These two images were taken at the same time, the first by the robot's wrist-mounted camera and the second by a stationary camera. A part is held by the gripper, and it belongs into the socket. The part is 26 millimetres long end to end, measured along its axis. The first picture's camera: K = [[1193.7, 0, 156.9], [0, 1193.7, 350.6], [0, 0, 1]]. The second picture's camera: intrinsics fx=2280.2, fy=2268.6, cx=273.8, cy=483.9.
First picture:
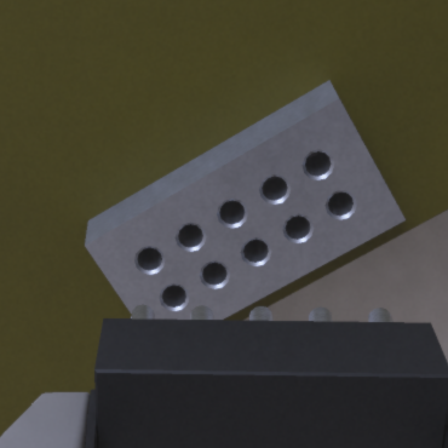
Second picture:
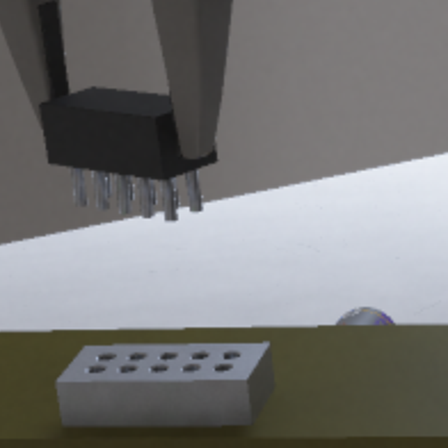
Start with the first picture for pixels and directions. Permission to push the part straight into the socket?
No. Twist the part 31.3 deg counterclockwise, as seen from its rear end. Move the part 0.6 mm right and 0.8 mm to the near side. Then push it straight in.
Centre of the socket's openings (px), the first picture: (244, 232)
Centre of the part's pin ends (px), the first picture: (259, 343)
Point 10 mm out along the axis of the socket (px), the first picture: (248, 255)
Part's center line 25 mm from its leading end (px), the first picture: (269, 434)
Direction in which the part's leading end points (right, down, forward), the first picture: [0.03, -0.44, 0.90]
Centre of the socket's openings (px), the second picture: (163, 362)
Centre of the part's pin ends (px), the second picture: (138, 207)
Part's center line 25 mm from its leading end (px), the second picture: (123, 104)
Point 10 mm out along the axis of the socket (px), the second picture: (158, 323)
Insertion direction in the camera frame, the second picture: [0.11, 0.91, 0.41]
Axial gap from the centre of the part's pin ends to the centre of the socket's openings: 39.6 mm
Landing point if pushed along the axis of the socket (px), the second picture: (159, 363)
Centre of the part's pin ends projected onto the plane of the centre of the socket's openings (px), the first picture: (241, 238)
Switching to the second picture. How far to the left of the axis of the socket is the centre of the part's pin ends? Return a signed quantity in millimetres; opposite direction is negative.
+1.0
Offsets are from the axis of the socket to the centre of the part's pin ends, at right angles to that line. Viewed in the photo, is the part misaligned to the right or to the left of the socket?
Left
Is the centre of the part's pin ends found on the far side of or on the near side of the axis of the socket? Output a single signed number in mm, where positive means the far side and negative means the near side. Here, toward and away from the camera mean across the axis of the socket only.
-0.3
